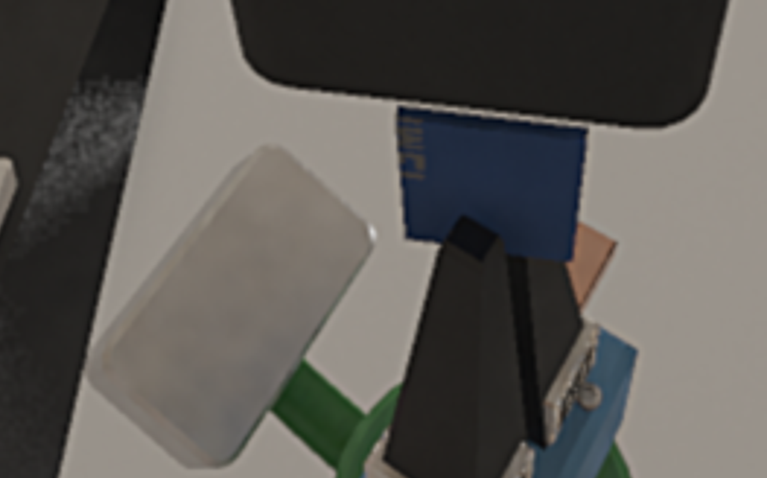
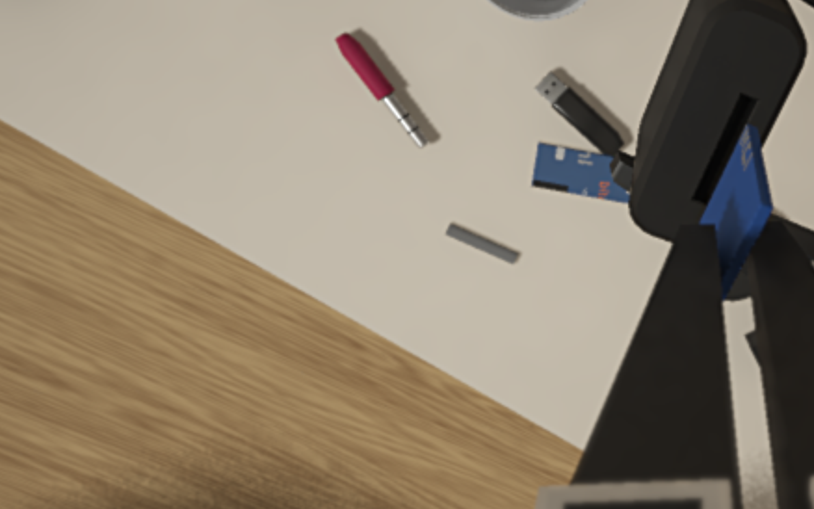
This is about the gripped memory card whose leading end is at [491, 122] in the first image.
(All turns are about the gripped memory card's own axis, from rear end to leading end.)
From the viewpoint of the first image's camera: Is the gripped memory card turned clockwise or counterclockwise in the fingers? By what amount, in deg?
counterclockwise, 24°

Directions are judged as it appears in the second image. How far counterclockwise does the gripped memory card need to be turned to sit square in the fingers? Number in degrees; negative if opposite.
24

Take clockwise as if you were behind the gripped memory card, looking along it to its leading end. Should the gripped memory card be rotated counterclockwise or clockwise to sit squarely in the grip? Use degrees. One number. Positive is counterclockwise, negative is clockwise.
24

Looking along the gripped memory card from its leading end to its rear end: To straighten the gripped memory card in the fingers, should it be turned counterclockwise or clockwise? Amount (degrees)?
clockwise, 24°
